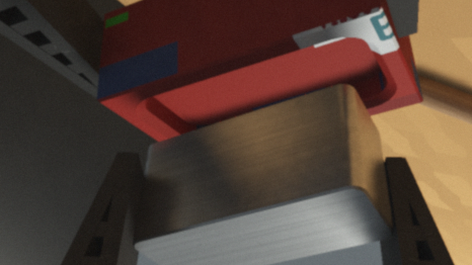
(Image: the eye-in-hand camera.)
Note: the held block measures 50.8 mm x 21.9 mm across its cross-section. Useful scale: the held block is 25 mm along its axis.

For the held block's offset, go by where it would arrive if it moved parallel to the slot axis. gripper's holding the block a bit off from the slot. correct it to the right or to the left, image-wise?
to the right
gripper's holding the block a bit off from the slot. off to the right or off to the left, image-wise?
to the left
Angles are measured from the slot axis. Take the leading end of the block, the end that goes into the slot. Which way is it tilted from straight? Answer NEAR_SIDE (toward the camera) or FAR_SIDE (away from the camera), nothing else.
FAR_SIDE
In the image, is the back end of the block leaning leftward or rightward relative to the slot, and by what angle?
Leftward, 4°
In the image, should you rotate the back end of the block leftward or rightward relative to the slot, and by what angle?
Rightward, 4°
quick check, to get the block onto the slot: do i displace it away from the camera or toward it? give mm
away from the camera, 3.1 mm
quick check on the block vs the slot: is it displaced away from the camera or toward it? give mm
toward the camera, 3.1 mm
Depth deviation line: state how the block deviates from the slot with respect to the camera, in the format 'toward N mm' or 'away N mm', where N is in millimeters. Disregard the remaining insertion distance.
toward 3.1 mm
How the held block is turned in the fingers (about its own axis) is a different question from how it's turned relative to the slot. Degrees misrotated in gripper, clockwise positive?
-28°
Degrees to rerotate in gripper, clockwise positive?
+28°
